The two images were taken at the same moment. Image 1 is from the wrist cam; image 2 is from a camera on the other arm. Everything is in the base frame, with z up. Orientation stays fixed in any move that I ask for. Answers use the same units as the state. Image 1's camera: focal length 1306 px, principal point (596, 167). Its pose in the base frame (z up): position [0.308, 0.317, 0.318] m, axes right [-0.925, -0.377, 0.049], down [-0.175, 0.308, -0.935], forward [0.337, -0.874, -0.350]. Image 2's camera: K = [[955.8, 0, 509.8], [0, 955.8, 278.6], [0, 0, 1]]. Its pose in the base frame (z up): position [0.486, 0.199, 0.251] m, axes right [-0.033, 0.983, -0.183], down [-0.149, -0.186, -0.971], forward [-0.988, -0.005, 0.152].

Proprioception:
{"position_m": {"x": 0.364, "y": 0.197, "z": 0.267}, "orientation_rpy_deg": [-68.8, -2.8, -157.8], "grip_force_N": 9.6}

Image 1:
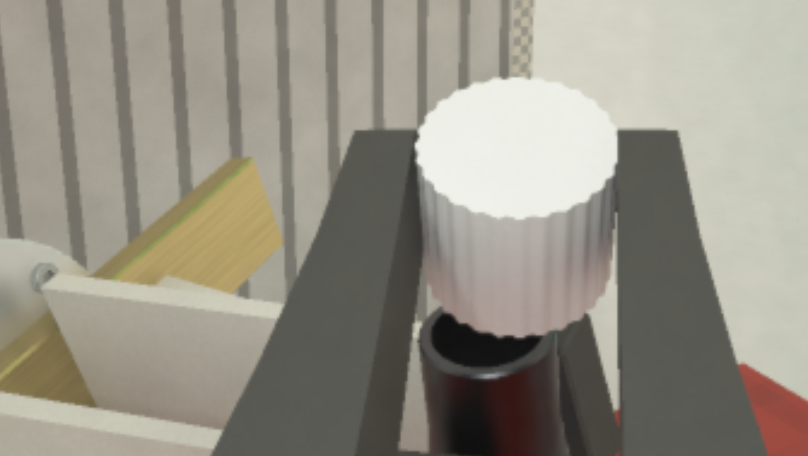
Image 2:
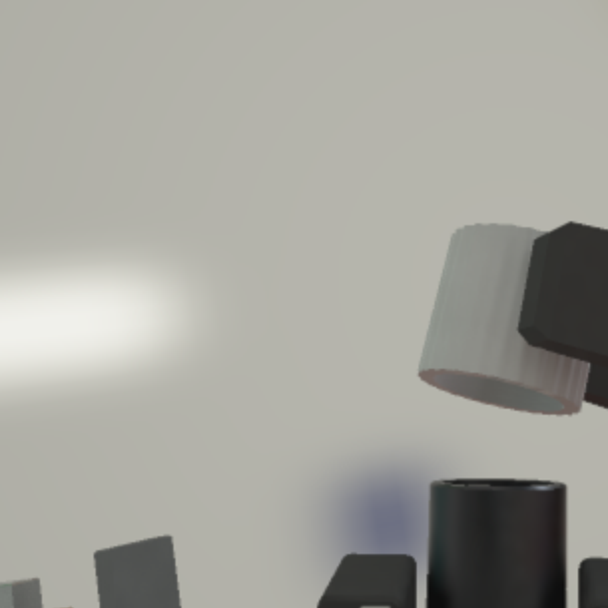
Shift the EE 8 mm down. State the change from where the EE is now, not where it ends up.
{"x": 0.000, "y": 0.000, "z": -0.008}
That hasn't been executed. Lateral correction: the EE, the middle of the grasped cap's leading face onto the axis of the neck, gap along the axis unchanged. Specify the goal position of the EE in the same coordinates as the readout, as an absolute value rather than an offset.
{"x": 0.369, "y": 0.197, "z": 0.267}
